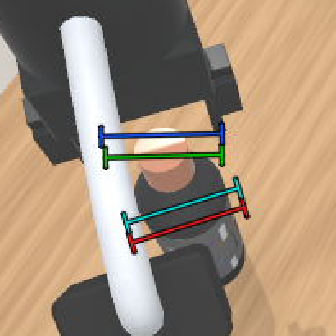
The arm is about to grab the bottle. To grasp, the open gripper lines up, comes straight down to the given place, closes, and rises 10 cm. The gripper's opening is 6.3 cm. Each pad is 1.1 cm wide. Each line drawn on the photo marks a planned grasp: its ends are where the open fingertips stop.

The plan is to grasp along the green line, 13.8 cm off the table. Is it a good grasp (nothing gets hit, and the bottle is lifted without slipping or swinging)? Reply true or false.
true
